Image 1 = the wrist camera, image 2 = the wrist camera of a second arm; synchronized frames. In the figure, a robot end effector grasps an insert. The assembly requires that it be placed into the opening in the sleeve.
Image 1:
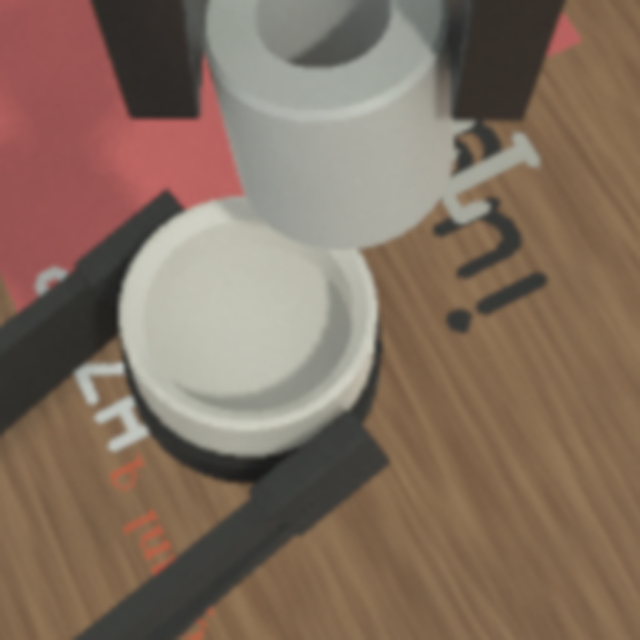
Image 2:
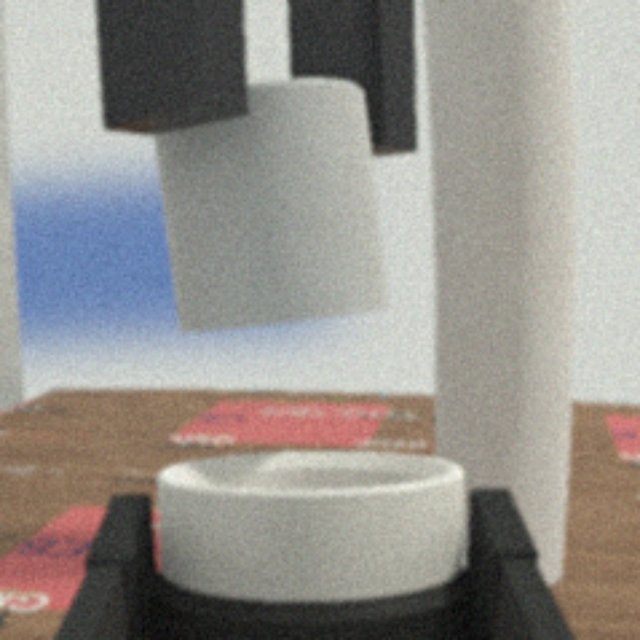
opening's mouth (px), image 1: (248, 307)
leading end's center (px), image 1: (344, 155)
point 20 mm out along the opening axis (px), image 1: (241, 245)
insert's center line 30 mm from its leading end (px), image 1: (323, 17)
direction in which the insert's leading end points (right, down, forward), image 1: [0.12, 0.44, 0.89]
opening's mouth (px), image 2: (310, 468)
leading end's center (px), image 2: (285, 318)
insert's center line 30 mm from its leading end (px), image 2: (257, 106)
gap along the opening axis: 18.7 mm
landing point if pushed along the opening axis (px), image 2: (288, 450)
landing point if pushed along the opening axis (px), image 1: (342, 219)

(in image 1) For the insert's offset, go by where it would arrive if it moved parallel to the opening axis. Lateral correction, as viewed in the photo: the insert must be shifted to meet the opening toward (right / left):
Left

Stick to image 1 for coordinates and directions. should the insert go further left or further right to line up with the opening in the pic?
further left

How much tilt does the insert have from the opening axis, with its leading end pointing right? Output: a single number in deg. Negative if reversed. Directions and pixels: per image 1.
6

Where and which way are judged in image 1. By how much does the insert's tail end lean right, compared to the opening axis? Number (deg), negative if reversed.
-6

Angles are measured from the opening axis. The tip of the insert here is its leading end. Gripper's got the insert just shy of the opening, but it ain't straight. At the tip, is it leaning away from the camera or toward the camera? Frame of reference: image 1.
Toward

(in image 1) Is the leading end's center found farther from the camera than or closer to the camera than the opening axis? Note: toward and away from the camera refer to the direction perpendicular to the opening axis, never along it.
farther

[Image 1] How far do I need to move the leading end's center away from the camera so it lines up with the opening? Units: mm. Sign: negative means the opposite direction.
-13.9
